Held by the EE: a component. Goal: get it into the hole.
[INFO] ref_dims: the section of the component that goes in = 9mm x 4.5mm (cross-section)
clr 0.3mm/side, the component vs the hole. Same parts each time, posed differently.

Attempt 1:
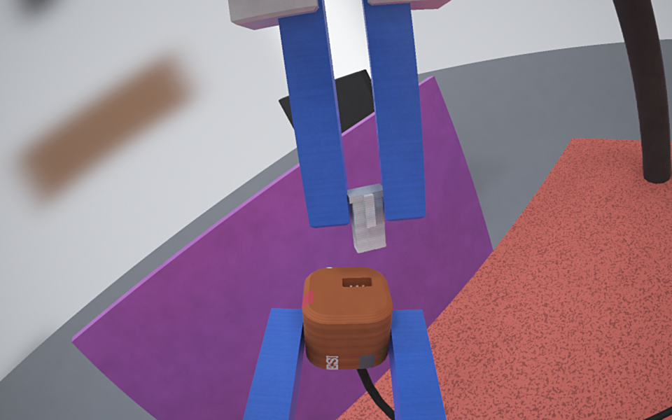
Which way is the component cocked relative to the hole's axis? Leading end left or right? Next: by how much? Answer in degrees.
Right, 6°
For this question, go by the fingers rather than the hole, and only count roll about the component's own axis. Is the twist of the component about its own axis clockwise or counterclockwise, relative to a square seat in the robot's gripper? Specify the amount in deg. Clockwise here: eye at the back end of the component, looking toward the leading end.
Counterclockwise, 16°
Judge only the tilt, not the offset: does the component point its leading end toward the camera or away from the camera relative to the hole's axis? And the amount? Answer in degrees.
Away, 4°
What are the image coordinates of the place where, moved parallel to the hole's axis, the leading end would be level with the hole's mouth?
x=368, y=282

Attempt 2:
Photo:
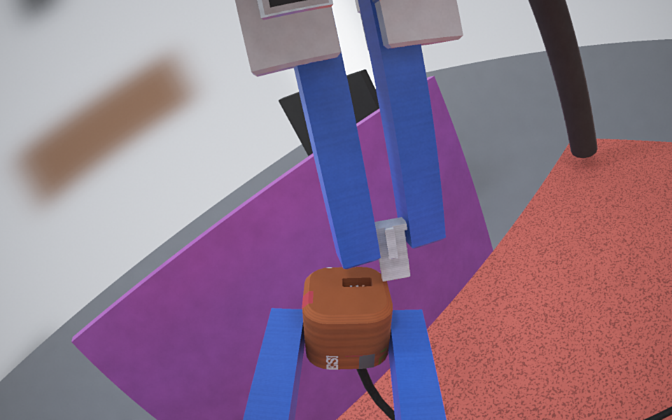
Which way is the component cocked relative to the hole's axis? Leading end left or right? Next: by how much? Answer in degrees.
Right, 11°
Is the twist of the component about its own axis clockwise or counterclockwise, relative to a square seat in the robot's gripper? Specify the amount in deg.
Clockwise, 13°
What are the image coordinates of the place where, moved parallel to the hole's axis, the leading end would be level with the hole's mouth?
x=395, y=281
